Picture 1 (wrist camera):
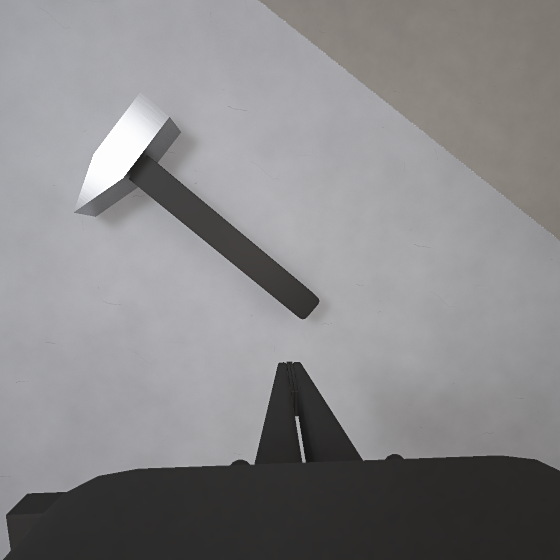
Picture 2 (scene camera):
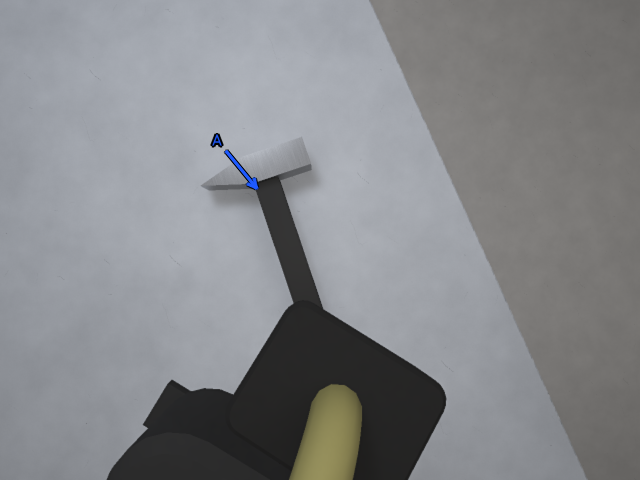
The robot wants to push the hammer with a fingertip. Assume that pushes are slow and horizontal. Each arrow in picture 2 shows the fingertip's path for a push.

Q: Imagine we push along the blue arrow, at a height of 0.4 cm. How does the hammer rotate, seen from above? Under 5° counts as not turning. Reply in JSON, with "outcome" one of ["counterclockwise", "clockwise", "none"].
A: {"outcome": "counterclockwise"}

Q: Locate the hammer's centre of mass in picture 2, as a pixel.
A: (269, 178)
